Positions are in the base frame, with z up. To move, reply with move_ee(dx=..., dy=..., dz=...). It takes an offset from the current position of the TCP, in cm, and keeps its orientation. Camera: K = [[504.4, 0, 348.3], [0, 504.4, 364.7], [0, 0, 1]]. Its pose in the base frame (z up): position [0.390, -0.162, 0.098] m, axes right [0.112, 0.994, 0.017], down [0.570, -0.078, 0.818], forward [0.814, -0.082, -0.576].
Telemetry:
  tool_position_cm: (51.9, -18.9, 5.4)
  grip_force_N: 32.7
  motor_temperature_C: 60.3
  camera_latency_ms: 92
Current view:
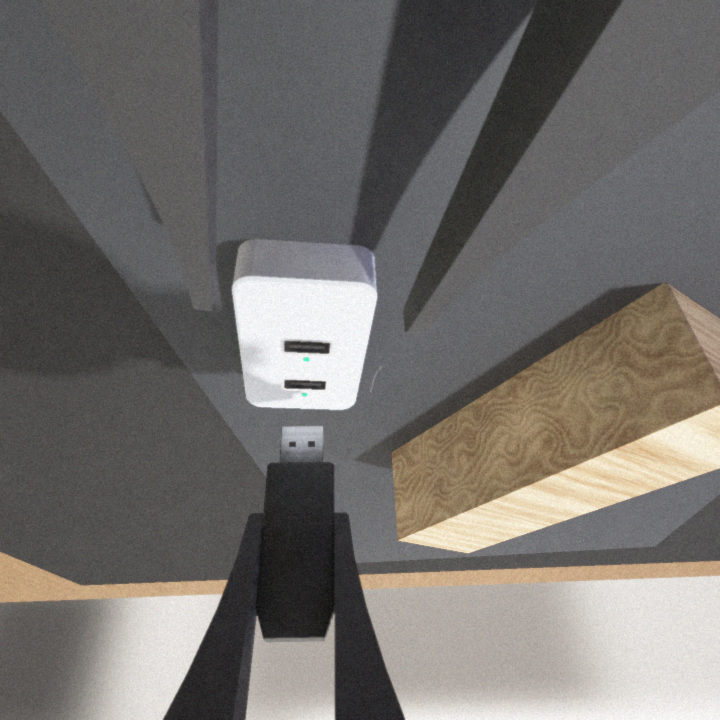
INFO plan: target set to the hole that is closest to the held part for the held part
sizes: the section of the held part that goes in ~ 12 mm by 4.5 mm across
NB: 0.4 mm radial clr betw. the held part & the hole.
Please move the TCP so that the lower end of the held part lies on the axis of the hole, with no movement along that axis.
move_ee(dx=-0.1, dy=0.0, dz=0.0)
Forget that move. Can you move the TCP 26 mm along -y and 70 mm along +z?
move_ee(dx=0.0, dy=-2.6, dz=7.0)
